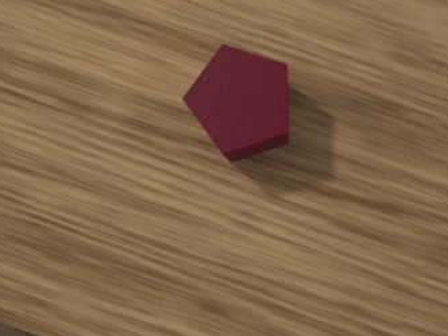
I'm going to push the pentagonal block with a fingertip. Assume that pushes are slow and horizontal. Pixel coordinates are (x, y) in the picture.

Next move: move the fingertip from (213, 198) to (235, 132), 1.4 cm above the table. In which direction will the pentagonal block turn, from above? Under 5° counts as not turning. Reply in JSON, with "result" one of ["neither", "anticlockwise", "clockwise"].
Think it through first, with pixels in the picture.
In the picture, it goes mostly up.
The center of mass is at (243, 106).
The push's line passes through the center of mass.
Pushing up, through the center of mass, slides it with almost no turn.
Answer: {"result": "neither"}
